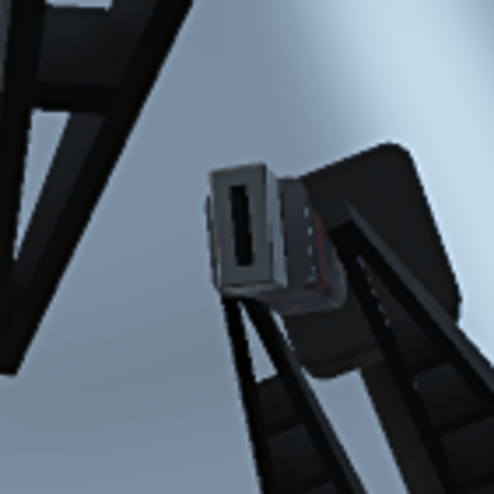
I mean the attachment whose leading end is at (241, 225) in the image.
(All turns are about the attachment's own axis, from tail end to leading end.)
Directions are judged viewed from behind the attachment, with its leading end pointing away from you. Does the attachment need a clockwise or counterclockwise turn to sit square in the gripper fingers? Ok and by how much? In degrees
17° clockwise
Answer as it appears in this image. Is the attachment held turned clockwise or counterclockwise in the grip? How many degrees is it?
17° clockwise
